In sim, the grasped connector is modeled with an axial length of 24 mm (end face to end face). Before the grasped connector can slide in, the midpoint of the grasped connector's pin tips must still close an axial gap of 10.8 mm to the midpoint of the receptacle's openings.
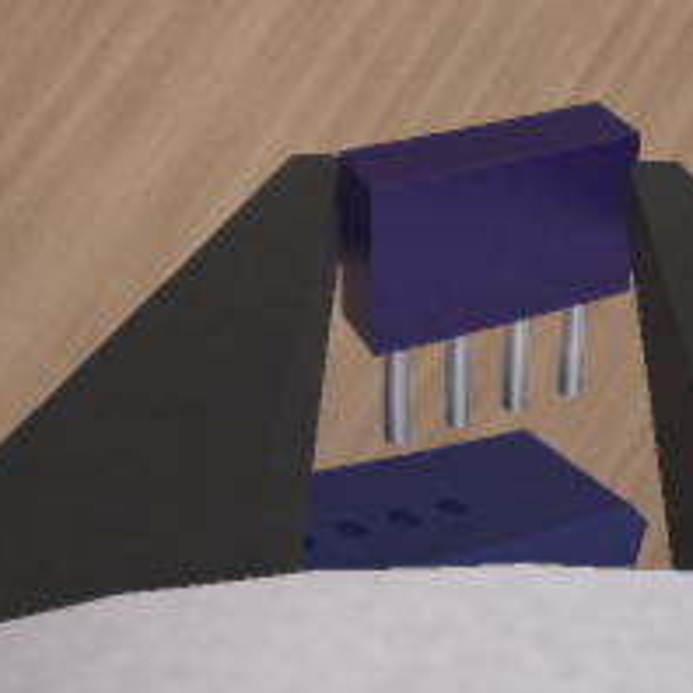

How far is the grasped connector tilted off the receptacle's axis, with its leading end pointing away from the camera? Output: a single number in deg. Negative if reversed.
10

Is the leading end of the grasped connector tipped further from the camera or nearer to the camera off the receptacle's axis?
further

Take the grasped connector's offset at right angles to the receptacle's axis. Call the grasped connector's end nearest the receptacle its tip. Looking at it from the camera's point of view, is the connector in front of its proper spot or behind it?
behind

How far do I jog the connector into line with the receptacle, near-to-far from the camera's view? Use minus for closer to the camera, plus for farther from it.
-2 mm

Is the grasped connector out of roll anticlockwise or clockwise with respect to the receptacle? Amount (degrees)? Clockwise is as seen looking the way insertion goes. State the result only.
clockwise, 12°

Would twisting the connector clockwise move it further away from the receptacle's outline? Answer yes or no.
Yes

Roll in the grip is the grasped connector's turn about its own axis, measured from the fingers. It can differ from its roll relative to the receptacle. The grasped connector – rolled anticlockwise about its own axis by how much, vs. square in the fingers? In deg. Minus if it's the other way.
27

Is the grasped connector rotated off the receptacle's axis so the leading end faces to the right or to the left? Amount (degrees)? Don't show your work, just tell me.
right, 10°

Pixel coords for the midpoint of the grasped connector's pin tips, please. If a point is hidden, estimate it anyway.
(485, 413)

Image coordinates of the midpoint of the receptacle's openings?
(378, 520)

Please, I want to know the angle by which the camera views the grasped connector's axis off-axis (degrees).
53°

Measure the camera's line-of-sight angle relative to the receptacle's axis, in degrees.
58°

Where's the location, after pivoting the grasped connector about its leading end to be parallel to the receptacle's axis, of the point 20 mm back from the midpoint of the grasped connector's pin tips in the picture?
(542, 182)

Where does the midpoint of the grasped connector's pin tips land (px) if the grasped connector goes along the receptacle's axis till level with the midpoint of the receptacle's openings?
(457, 523)
